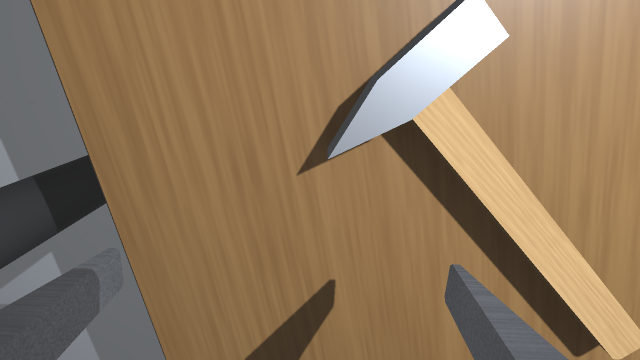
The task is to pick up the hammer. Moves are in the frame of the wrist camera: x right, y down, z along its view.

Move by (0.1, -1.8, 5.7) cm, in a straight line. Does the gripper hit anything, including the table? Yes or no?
Yes

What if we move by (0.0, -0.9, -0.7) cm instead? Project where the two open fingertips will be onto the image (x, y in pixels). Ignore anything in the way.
(109, 244) and (455, 260)

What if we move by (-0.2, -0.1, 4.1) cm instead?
(168, 241) and (410, 252)

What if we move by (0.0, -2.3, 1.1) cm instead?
(139, 195) and (435, 210)

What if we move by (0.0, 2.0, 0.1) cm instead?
(123, 323) and (446, 338)

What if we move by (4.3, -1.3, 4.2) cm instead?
(269, 215) and (509, 226)

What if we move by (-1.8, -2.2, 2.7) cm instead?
(115, 197) and (380, 210)
